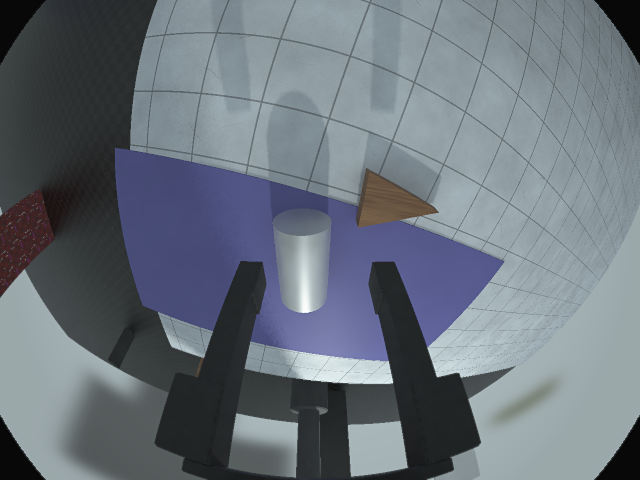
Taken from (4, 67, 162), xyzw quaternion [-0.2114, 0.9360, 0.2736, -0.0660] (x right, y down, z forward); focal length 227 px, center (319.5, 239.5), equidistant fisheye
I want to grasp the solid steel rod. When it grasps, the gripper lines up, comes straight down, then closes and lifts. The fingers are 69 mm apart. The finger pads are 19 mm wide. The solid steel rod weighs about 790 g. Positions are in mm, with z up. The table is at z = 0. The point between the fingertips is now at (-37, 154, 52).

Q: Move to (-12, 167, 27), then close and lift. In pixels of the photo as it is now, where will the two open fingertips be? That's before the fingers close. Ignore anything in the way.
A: (237, 251) and (327, 252)

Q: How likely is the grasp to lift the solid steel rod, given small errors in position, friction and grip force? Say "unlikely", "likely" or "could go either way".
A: could go either way
